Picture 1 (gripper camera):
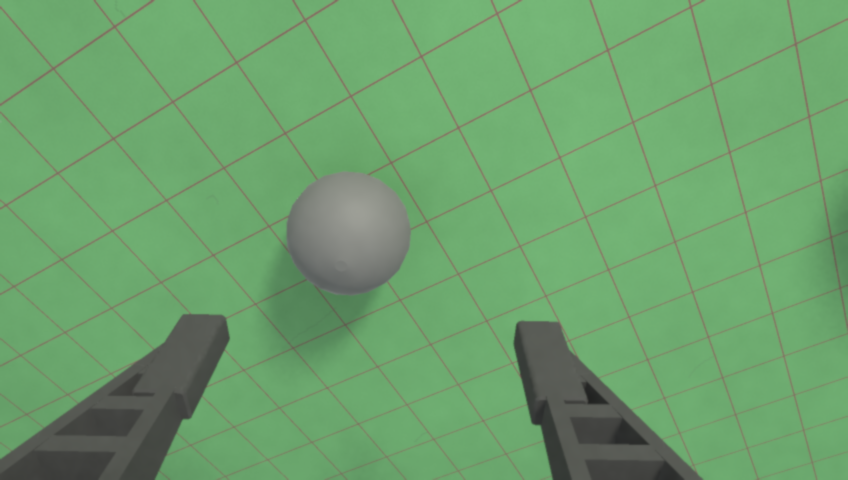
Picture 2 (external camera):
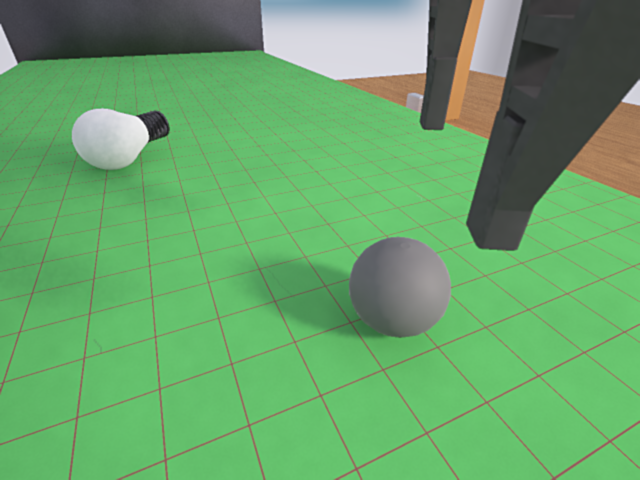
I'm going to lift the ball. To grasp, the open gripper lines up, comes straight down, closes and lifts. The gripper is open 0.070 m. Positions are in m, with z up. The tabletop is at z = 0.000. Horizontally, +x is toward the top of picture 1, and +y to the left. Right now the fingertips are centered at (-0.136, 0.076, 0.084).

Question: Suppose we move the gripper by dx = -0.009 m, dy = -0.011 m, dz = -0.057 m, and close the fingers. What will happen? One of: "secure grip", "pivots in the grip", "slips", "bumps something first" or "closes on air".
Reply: bumps something first
